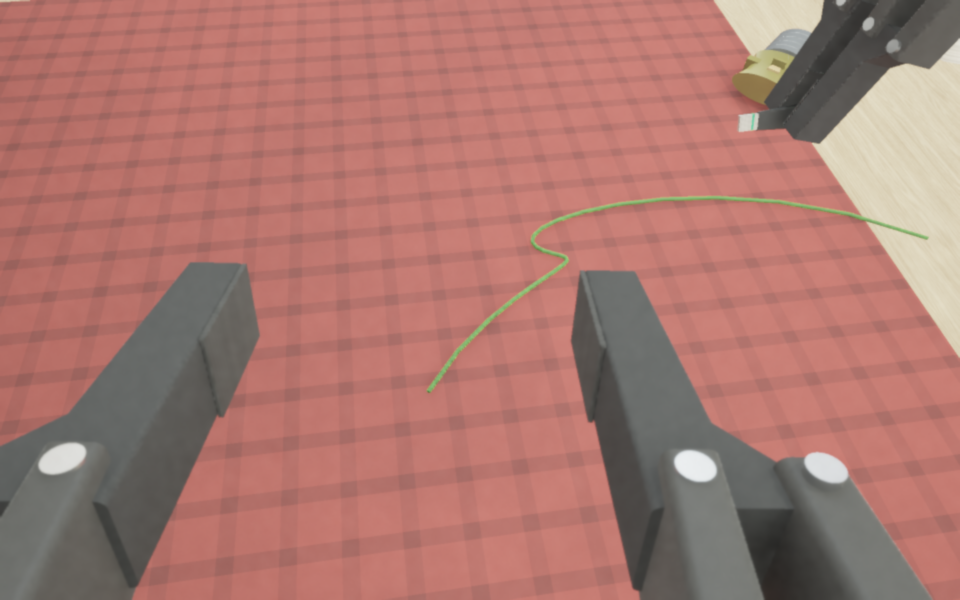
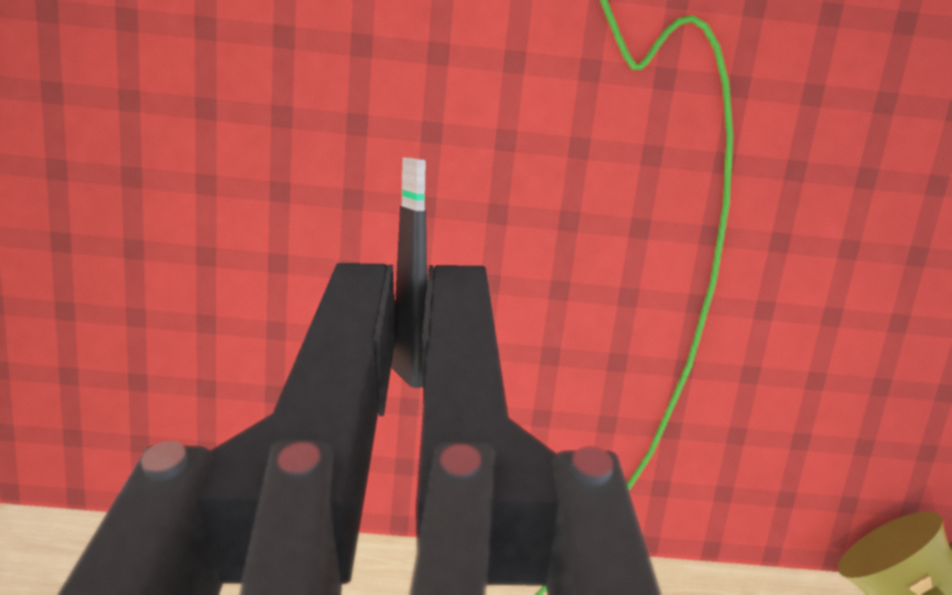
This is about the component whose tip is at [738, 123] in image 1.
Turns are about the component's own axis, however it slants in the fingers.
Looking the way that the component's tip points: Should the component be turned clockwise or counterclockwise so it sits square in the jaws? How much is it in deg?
Counterclockwise, 26°
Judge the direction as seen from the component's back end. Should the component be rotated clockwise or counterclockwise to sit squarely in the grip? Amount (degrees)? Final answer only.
Counterclockwise, 26°
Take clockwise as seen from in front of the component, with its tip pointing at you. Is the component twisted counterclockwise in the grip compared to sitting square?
Yes
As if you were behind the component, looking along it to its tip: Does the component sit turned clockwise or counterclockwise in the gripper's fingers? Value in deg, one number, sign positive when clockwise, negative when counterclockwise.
26
